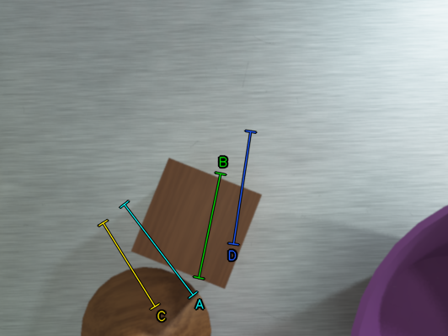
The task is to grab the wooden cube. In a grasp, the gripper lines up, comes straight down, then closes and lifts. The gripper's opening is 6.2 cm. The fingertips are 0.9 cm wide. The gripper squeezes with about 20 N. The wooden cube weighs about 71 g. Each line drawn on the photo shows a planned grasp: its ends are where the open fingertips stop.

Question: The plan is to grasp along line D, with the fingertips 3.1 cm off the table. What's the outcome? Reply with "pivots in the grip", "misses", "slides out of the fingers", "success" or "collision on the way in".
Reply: collision on the way in
